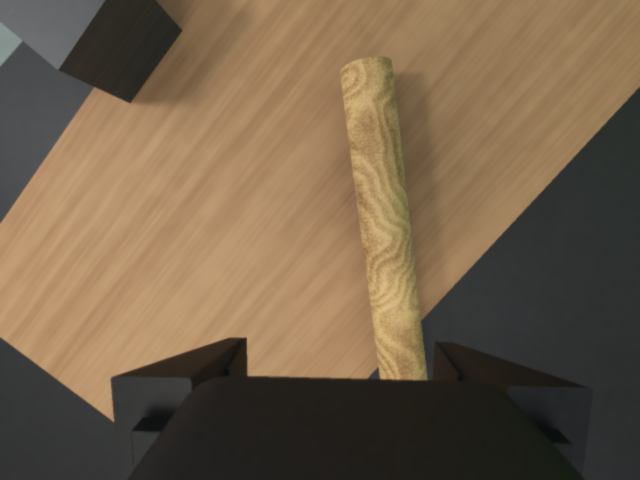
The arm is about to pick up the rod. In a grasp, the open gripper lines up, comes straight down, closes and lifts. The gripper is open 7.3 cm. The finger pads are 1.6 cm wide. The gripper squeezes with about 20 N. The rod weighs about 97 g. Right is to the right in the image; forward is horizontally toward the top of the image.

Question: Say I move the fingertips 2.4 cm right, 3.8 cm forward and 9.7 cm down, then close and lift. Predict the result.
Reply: It's held firmly, and lifts cleanly.

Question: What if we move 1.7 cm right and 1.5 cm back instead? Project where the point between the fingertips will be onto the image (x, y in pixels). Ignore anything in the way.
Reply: (382, 394)

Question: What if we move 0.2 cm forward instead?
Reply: (339, 353)

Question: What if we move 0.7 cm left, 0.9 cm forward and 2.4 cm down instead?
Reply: (322, 313)

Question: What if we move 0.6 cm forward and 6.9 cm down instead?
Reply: (335, 293)
